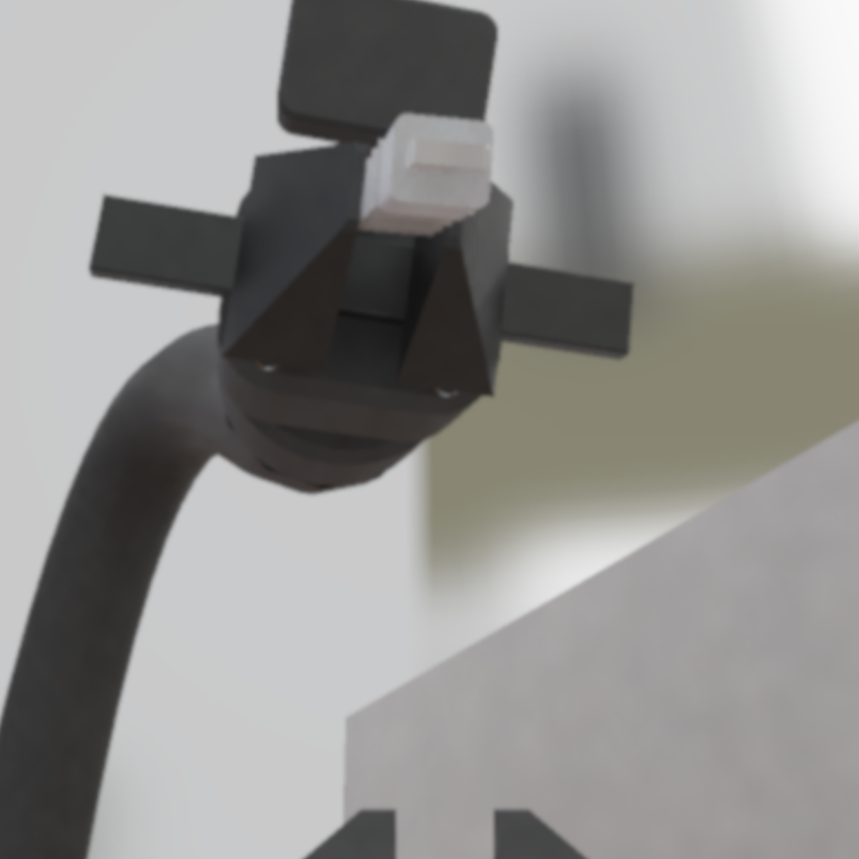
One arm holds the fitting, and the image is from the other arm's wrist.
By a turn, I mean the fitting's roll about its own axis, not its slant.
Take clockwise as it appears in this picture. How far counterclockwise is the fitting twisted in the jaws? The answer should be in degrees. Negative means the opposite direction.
5

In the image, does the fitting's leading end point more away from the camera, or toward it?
Toward

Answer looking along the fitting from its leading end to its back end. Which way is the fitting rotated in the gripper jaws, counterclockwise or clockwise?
Counterclockwise
